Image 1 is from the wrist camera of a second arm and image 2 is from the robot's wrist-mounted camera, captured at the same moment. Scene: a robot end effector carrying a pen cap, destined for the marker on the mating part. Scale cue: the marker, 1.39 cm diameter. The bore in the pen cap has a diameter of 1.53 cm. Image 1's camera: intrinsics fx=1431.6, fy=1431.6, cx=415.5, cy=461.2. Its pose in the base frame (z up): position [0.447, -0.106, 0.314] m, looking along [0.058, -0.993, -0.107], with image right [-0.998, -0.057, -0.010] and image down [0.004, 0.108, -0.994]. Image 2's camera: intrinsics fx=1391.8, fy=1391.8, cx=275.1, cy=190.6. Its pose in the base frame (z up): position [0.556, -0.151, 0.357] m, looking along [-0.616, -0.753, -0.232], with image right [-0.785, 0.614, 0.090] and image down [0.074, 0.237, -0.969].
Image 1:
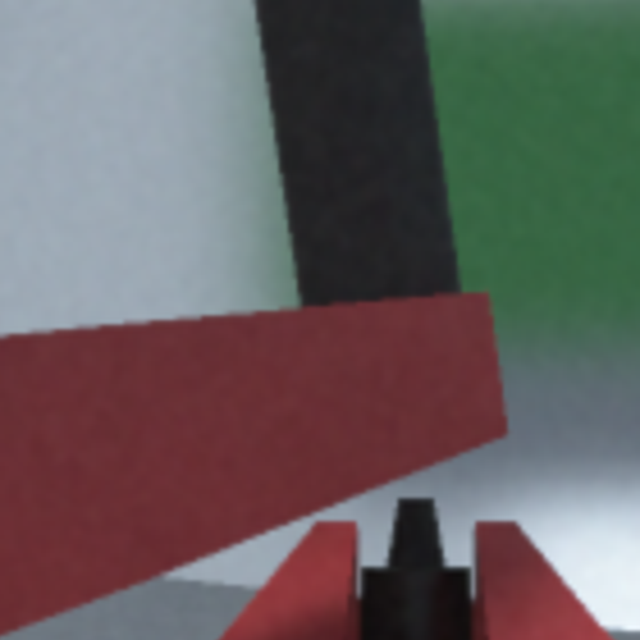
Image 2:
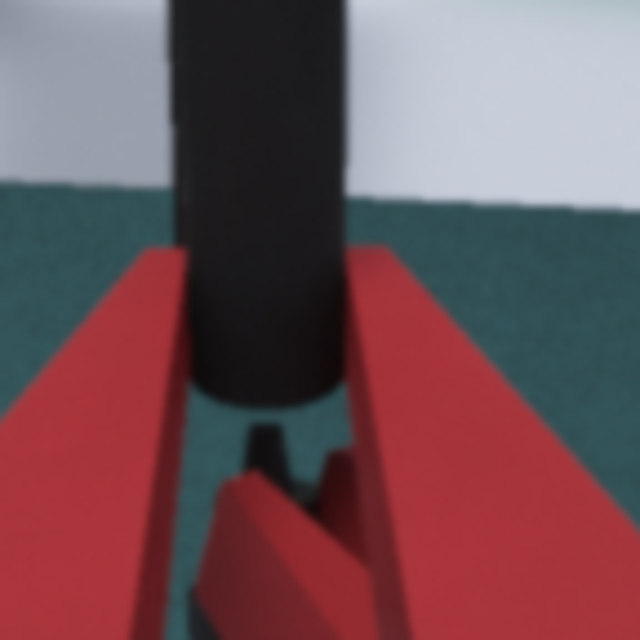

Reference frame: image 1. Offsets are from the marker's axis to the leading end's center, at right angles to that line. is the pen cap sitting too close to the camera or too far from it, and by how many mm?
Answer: too close to the camera, 2.4 mm

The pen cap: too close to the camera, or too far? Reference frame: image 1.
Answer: Too close

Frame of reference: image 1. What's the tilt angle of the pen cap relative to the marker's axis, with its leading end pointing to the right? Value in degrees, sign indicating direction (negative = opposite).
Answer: +8

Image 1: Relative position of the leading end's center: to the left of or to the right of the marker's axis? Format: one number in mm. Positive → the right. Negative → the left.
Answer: -1.7

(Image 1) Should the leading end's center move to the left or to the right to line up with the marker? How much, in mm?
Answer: 1.7 mm right

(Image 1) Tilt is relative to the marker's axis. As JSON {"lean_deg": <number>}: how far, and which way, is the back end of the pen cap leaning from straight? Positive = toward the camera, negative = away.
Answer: {"lean_deg": 10}
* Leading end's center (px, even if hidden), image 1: [401, 437]
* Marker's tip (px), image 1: [416, 498]
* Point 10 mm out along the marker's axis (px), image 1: [416, 411]
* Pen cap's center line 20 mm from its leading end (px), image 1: [375, 262]
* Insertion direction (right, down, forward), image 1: [0.00, 1.00, -0.06]
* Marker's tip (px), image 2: [265, 425]
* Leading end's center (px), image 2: [267, 375]
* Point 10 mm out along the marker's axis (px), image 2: [264, 343]
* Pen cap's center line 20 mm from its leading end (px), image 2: [265, 213]
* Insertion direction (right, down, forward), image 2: [0.02, 0.99, 0.10]
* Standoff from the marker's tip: 6.8 mm
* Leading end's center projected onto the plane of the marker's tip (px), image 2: [268, 432]
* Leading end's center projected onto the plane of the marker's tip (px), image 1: [401, 497]
